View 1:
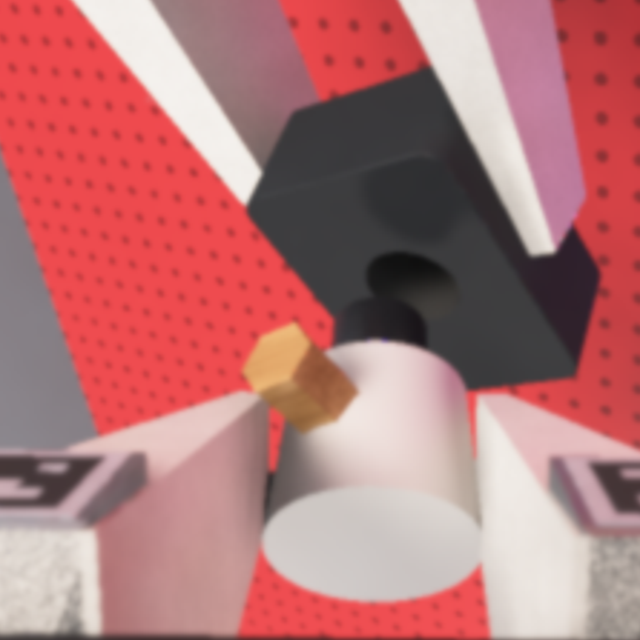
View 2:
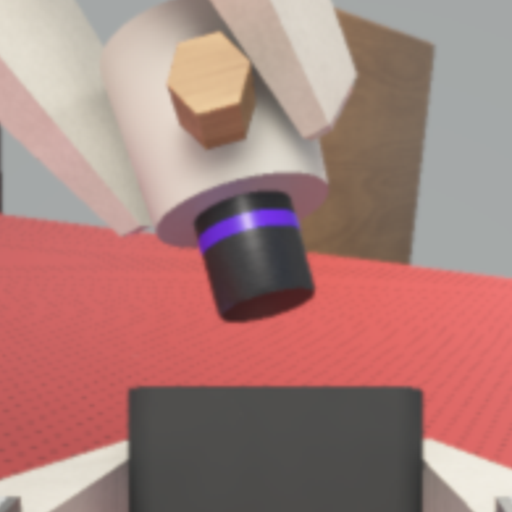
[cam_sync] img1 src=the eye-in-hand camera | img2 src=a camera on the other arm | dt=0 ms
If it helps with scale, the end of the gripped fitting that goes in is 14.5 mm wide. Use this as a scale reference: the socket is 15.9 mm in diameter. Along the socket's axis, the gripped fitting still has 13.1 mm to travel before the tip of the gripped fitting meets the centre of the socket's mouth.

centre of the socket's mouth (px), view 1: [412, 286]
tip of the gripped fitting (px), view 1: [379, 328]
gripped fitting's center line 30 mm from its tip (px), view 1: [375, 492]
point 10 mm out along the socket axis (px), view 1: [395, 333]
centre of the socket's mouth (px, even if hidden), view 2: [276, 400]
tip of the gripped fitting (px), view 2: [268, 306]
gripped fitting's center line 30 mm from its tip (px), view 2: [214, 107]
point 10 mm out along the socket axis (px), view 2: [276, 332]
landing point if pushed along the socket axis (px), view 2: [268, 398]
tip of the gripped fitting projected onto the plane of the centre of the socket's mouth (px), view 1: [403, 265]

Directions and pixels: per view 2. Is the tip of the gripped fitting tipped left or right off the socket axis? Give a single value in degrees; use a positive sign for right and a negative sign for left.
15.0

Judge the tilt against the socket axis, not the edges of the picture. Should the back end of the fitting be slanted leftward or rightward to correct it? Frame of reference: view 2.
It should be slanted rightward.

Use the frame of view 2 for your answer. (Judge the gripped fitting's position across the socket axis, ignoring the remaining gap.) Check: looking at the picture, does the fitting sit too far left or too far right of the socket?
Too far left

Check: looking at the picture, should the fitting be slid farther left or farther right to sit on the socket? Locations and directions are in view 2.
Farther right

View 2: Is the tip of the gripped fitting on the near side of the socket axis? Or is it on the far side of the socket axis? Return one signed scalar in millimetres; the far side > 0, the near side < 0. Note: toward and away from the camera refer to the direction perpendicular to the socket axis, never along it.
-4.6

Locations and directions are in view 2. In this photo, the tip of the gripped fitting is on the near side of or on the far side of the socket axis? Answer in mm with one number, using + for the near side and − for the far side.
4.6

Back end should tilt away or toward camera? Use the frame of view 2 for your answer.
toward

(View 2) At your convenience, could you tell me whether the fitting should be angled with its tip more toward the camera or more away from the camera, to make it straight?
Away

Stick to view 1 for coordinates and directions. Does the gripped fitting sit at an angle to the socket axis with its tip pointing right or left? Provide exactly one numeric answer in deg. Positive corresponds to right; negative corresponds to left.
-14.2

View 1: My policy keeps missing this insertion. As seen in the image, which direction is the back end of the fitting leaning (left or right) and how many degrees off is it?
Right, 14.2 degrees

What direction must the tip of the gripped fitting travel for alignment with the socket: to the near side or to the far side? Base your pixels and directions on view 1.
far side
